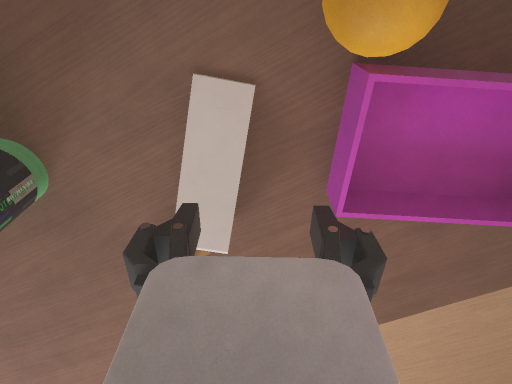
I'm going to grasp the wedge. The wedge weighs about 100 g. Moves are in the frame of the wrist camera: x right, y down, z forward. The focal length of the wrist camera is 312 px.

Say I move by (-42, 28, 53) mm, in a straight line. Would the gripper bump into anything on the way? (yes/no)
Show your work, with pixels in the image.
Path of the gripper's tip: (255, 218) to (197, 252)
Height above the table: 83 mm to 52 mm
Nothing is in the way.
Answer: no

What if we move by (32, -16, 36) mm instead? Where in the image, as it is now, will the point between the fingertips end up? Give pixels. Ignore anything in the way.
(303, 190)

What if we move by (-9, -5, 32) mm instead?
(241, 206)
